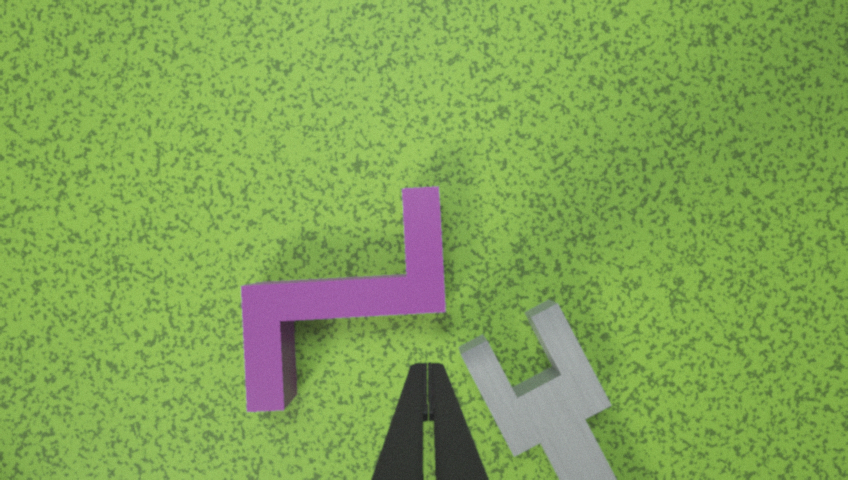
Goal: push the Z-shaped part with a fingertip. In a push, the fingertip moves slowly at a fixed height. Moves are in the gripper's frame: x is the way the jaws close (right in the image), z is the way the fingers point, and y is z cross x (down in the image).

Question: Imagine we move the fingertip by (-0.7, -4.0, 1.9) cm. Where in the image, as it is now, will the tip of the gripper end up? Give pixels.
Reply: (407, 256)

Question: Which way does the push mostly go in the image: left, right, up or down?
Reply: up

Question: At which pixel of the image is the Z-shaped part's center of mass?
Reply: (347, 296)

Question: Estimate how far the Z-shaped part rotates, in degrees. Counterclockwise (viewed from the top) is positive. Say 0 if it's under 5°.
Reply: 25

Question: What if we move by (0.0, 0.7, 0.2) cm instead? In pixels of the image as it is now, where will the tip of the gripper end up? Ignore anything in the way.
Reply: (427, 375)

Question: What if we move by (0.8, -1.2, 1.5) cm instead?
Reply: (446, 319)
